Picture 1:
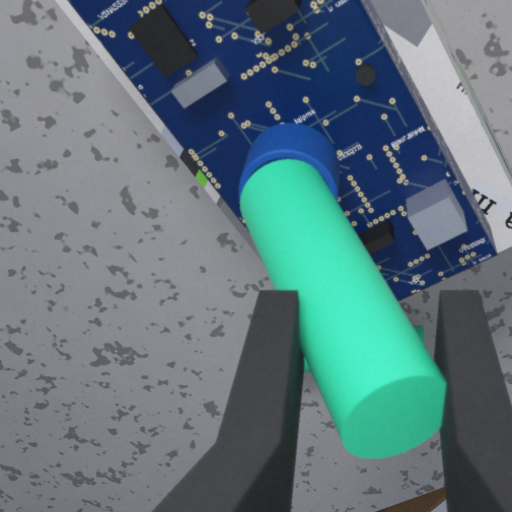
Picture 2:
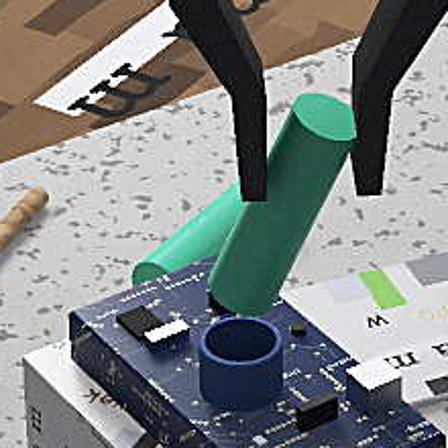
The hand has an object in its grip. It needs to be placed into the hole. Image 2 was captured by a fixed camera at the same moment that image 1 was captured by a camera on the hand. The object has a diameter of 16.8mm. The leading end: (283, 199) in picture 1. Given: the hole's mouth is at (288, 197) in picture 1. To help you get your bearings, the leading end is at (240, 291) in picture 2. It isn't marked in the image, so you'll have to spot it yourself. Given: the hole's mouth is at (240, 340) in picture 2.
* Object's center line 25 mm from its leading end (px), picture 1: (325, 280)
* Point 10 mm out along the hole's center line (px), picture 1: (283, 221)
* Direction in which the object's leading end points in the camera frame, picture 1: [-0.36, -0.68, 0.64]
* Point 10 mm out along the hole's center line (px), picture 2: (240, 306)
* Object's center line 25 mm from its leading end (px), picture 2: (278, 215)
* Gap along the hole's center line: 11 mm
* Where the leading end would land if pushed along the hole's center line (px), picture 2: (241, 327)
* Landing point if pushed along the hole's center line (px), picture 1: (288, 174)

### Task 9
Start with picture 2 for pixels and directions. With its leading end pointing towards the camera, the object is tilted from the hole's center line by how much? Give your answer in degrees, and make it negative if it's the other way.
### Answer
-5

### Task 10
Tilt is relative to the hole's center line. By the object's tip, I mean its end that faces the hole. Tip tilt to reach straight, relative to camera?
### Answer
5° toward the camera.

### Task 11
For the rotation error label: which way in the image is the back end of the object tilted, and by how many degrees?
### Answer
Right, 21°

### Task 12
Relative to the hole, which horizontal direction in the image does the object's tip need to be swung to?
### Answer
Right

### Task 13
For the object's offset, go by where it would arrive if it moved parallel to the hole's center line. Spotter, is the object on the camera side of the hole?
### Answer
No

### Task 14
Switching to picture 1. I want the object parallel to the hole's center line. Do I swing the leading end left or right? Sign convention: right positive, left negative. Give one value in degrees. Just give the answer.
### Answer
22
